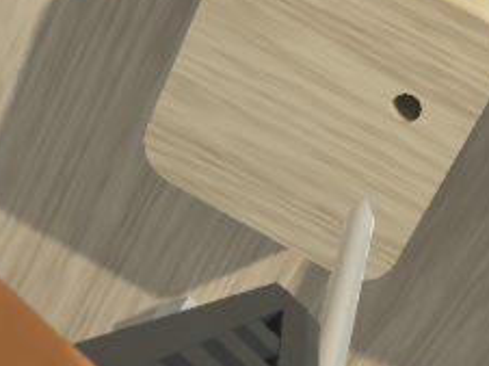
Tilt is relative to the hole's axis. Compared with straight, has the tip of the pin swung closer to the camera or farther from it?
farther

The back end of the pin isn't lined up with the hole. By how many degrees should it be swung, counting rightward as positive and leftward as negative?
-3°

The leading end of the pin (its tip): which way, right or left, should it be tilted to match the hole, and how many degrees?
Right, 3°

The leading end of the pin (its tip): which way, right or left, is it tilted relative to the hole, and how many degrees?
Left, 3°

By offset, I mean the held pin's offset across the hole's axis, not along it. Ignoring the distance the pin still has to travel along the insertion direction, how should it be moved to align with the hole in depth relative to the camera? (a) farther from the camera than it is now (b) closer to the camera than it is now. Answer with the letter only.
b

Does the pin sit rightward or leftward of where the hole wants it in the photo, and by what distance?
Leftward, 2 mm
